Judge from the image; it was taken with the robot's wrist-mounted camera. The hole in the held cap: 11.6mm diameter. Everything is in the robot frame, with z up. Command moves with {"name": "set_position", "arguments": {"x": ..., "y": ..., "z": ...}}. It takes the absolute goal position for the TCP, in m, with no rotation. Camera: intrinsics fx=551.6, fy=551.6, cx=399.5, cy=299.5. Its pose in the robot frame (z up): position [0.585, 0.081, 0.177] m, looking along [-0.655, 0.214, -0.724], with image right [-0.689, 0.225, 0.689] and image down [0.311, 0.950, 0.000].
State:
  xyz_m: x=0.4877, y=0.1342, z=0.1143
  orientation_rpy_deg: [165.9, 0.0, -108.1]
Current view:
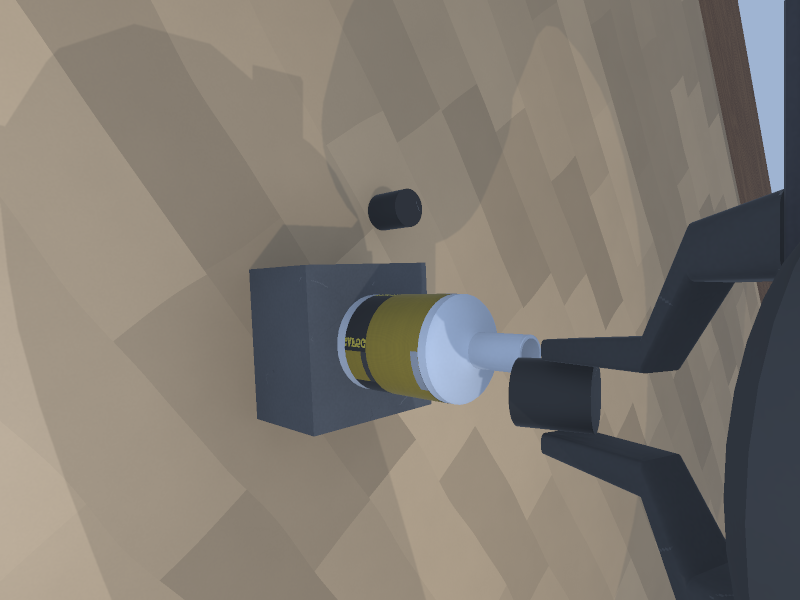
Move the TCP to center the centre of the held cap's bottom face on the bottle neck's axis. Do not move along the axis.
{"name": "set_position", "arguments": {"x": 0.4689, "y": 0.1334, "z": 0.1143}}
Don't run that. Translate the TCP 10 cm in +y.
{"name": "set_position", "arguments": {"x": 0.4877, "y": 0.2342, "z": 0.1143}}
